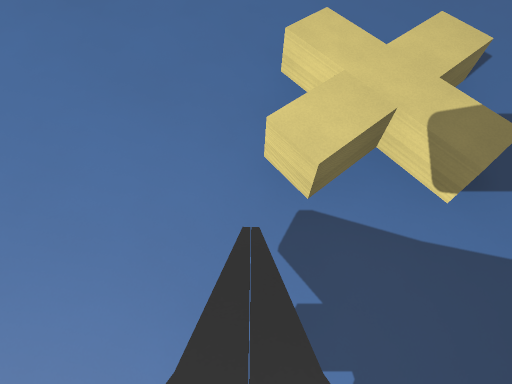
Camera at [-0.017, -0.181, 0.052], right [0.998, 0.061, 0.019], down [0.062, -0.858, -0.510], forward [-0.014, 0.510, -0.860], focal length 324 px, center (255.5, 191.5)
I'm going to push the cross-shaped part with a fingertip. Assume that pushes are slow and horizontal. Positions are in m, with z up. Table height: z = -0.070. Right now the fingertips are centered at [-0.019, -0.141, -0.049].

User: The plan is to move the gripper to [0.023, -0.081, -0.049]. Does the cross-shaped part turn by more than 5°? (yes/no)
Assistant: no

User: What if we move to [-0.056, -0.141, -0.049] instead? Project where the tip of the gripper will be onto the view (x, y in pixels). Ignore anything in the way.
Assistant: [139, 237]

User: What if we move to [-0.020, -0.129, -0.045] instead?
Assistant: [250, 206]

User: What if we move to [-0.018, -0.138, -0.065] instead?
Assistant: [252, 251]
